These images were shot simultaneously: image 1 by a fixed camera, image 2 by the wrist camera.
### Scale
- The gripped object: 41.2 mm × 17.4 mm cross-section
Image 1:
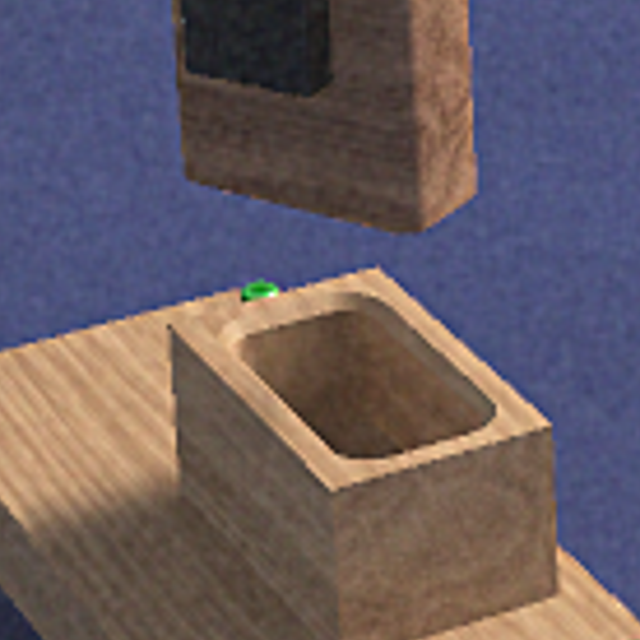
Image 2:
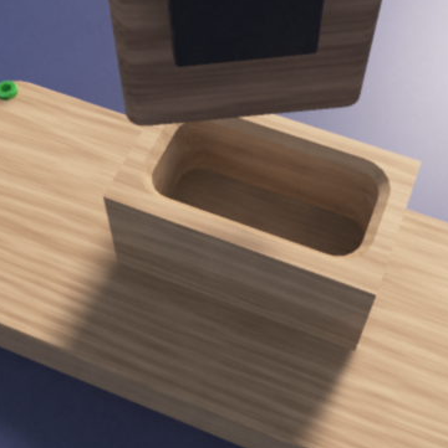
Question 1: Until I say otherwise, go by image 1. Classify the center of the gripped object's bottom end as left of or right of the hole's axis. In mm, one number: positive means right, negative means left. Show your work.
Lower end at [329, 185], hole at [355, 372]
Gap along the axis ≈ 26.8 mm
Pushed straight in, it lands at [338, 354]
Its miss has a component of 15.8 px left
Scale that way ≈ 7.08 px/mm
Offset = 15.8 / 7.08 = 2.2 mm
Answer: -2.2

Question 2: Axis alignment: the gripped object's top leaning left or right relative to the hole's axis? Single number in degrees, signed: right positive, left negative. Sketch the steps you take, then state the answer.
Lower end at [329, 185]
10 mm back along its center line: [325, 121]
If it were straight, that would be at [325, 121]
The difference has a component of 0.0 px left
At about 7.21 px/mm, that's 0.0 / 7.21 = 0.0 mm
Its top leans asin(0.0 / 10) = 0° that way
Answer: 0

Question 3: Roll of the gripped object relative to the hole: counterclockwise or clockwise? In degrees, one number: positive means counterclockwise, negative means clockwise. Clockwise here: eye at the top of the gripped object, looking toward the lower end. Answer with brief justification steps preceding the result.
Across its lower end, its midline runs from [213, 157] to [447, 215]
Matched to the hole, that would run from [271, 134] to [390, 239]
So it's rolled about 30° counterclockwise
Answer: 30

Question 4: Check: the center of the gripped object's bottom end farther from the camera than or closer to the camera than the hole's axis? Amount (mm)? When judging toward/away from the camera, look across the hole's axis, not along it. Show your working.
Image 1: lower end at [329, 185], hole at [355, 372]
Image 2: lower end at [239, 80], hole at [265, 178]
Let g be the gap along the axis, d the offset away from image 1's camera, and s the offset to the right in image 1
s ≈ -2.2 mm
In image 1 it looks 26.5 mm out along the axis: 0.88 g + 0.47 d = 26.5
In image 2 it looks -6.0 mm across the axis (right is positive): -0.77 d + 0.64 s = -6.0
Solving: g = 26.9 mm, d = 6.0 mm
Answer: Farther, 6.0 mm

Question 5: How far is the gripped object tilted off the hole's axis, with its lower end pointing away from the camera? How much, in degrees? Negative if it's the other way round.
0
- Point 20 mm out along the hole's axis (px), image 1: [348, 246]
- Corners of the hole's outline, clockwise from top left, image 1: [220, 328], [358, 291], [496, 418], [352, 460]
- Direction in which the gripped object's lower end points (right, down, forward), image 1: [0.00, 0.94, 0.35]
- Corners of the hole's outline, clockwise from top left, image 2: [185, 107], [387, 173], [356, 259], [141, 183]
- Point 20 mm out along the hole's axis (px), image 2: [270, 116]
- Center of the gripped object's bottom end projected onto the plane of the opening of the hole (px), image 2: [236, 167]
